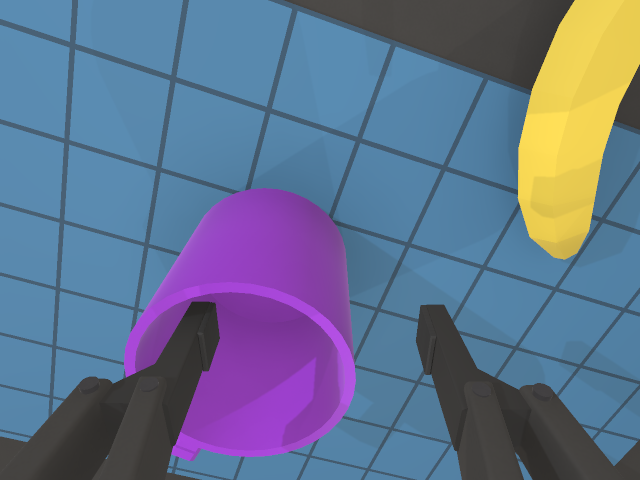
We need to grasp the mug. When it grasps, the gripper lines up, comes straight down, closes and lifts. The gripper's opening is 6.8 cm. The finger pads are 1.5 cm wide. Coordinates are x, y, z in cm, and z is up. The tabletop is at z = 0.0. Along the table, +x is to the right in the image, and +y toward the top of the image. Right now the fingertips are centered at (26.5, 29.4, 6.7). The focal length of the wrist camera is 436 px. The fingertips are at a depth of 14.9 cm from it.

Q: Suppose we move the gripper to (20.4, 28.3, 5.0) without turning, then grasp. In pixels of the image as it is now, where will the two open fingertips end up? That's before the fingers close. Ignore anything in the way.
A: (75, 314) and (249, 316)

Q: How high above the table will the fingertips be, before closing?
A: 5.0 cm

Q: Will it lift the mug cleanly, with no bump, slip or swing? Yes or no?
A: Yes
